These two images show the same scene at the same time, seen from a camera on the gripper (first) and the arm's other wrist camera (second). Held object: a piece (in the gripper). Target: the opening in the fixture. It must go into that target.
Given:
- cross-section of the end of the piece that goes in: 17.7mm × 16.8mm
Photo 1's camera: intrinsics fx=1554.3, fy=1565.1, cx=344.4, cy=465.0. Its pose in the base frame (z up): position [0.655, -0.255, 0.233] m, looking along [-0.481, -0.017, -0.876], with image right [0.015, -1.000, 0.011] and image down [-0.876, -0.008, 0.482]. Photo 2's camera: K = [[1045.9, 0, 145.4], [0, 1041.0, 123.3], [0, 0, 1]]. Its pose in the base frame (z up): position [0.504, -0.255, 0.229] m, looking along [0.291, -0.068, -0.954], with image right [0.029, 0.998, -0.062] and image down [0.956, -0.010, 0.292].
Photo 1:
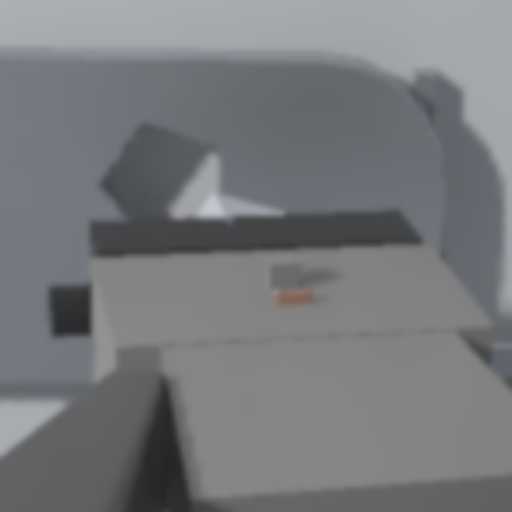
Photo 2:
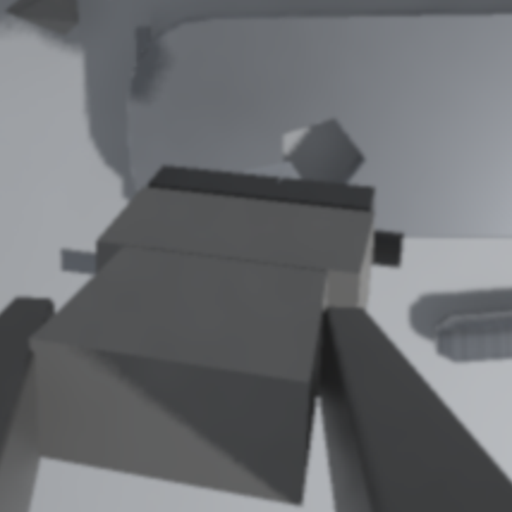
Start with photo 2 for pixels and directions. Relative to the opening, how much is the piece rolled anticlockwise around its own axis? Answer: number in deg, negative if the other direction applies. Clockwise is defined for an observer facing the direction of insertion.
-2
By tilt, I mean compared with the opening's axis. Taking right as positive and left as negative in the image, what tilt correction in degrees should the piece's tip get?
-13°
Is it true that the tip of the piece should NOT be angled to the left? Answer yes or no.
no
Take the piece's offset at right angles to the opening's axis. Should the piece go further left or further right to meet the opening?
right
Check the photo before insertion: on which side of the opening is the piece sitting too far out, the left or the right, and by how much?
The left, 11 mm
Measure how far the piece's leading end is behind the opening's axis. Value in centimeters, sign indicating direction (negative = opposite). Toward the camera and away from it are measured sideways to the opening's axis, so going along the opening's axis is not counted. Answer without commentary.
-0.3
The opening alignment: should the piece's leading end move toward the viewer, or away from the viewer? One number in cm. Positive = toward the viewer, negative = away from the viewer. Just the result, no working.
-0.3
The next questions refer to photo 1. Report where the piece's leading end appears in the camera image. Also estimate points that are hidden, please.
[233, 253]
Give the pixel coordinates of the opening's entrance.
[165, 186]
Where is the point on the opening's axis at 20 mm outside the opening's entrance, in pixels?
[152, 234]
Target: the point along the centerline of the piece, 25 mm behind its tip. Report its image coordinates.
[269, 327]
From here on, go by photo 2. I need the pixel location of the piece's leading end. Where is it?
[273, 200]
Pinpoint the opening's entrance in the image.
[319, 159]
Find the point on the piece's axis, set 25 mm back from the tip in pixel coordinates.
[248, 251]
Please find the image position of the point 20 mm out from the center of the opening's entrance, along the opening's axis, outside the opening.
[328, 192]
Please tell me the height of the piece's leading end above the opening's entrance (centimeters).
2.6
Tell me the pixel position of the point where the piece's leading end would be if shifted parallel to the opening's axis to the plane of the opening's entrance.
[267, 158]
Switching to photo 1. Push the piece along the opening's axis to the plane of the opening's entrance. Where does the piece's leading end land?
[242, 190]
